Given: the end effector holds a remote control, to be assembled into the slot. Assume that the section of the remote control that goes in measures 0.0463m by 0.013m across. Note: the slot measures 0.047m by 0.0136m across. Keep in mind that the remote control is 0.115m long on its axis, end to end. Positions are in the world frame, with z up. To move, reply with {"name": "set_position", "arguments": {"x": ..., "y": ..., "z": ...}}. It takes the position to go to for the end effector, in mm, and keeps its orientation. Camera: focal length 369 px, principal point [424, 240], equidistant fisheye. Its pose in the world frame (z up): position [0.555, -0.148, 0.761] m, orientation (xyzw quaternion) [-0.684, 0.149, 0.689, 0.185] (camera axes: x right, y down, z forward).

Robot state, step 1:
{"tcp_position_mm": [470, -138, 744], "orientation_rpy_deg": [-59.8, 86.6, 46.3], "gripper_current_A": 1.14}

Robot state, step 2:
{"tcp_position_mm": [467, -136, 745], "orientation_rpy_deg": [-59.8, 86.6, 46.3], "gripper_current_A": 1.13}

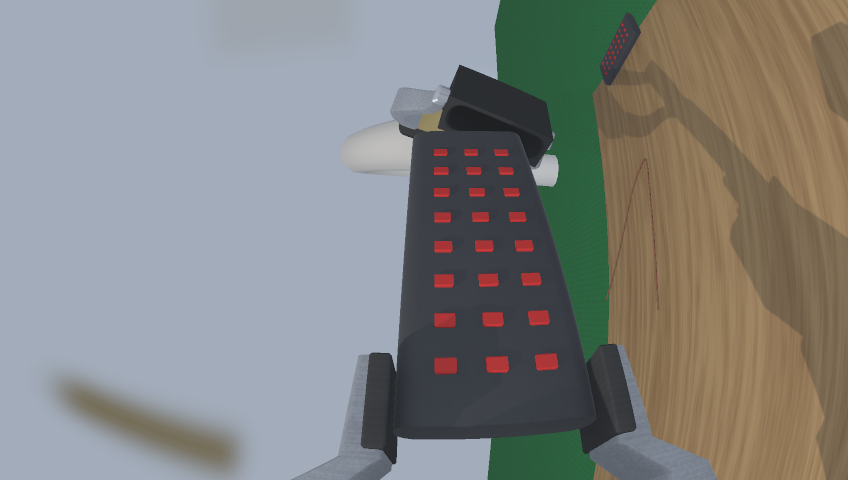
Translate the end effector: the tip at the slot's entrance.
{"name": "set_position", "arguments": {"x": 461, "y": -122, "z": 731}}

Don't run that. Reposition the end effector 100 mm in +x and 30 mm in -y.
{"name": "set_position", "arguments": {"x": 567, "y": -166, "z": 745}}

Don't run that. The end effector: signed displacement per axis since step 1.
[-3, 2, 1]
